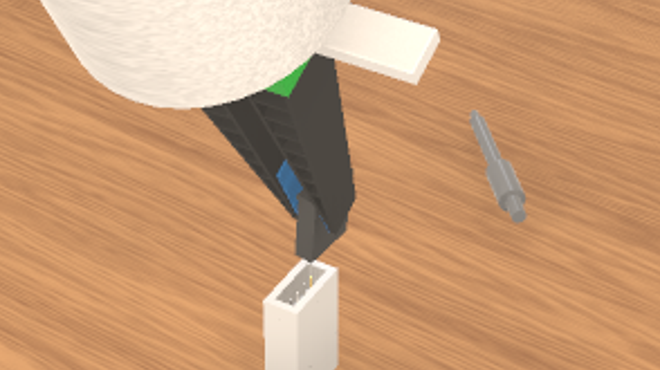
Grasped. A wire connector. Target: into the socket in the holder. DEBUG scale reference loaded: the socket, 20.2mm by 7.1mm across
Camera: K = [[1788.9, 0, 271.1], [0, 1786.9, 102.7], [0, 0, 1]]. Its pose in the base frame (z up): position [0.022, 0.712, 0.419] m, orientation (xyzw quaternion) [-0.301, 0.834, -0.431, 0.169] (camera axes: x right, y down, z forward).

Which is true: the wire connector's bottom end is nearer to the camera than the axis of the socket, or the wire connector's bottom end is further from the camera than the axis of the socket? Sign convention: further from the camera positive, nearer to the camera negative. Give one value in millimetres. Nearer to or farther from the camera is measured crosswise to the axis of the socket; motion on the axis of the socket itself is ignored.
14.1

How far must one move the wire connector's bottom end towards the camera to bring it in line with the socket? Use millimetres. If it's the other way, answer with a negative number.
14.1

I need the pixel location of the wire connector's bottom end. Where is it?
[320, 243]

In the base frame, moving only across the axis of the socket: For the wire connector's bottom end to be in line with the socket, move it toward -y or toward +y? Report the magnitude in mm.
15.1 mm +y

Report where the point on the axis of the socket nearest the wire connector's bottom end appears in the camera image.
[300, 271]

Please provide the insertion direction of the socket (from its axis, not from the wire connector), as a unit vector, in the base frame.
[0.00, 0.00, -1.00]

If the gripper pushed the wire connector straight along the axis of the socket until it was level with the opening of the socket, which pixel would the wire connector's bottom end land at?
[320, 256]

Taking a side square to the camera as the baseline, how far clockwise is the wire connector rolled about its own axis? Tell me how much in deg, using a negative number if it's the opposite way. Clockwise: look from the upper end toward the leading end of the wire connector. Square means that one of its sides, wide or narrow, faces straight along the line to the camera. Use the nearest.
32

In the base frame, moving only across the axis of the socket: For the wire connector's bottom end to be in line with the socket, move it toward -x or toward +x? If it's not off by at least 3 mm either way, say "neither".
-x

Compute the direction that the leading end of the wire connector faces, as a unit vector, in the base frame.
[0.10, -0.02, -1.00]

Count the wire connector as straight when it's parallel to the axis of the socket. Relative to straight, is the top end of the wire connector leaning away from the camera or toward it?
It leans 4 degrees toward the camera.

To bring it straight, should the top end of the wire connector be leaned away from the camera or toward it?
Lean it 4 degrees away from the camera.

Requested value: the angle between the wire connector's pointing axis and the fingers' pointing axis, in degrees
25

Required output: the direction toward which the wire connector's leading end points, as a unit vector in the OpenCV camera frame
[-0.04, 0.77, 0.63]

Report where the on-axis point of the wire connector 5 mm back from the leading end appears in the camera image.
[321, 231]

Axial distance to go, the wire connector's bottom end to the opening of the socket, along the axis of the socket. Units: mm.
5.5 mm

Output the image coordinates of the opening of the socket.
[300, 284]

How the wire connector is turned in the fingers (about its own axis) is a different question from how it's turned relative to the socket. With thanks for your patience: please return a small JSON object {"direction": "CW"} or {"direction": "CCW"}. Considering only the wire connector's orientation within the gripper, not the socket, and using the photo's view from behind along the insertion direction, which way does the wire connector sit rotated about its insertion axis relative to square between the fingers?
{"direction": "CW"}

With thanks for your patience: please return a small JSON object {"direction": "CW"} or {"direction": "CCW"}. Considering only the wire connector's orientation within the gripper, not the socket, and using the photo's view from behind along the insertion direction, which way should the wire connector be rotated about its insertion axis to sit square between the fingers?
{"direction": "CCW"}
